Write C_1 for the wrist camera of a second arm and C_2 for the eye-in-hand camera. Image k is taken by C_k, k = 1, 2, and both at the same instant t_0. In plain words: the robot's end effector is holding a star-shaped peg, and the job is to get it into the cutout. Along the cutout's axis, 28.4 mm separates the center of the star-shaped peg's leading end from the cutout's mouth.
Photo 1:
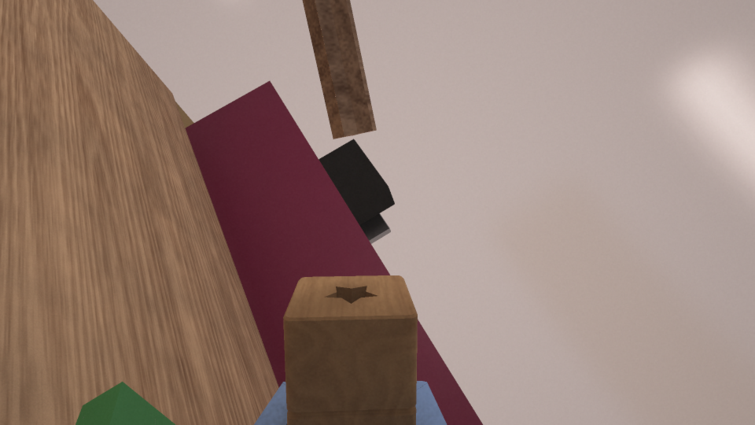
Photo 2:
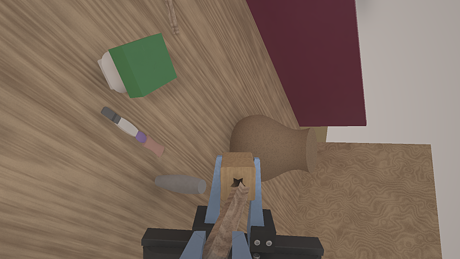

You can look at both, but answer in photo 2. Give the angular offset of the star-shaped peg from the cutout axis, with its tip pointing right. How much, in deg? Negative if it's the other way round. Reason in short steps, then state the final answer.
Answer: Tip at (241, 190)
30 mm back along its center line: (228, 223)
If it were straight, that would be at (244, 224)
The difference has a component of 16.0 px left
At about 2.64 px/mm, that's 16.0 / 2.64 = 6.1 mm
Its tail end leans asin(6.1 / 30) = 12° that way, so its tip points right
=> 12

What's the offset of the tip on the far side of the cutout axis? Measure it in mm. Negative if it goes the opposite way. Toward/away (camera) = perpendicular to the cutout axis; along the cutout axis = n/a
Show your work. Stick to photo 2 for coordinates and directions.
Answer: Photo 2: tip at (241, 190), cutout at (238, 184)
Photo 1: tip at (356, 134), cutout at (351, 293)
Let g be the gap along the axis, d the offset away from photo 2's camera, and s the offset to the right in photo 2
s ≈ 1.8 mm
In photo 2 it looks 3.0 mm out along the axis: 0.39 g + 0.92 d - 0.01 s = 3.0
In photo 1 it looks 29.7 mm out along the axis: 0.94 g - 0.33 d + 0.02 s = 29.7
Solving: g = 28.5 mm, d = -8.8 mm
=> -8.8

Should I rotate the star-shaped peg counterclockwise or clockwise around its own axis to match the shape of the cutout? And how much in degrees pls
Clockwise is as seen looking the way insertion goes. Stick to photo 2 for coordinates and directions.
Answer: Counterclockwise, 29 deg
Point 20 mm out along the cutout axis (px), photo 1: (350, 182)
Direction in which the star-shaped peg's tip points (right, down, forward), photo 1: [0.20, 0.97, 0.16]
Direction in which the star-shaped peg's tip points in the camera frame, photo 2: [0.21, -0.19, 0.96]
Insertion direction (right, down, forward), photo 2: [0.01, -0.19, 0.98]
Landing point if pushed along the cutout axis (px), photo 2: (240, 170)
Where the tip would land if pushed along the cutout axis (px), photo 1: (357, 278)
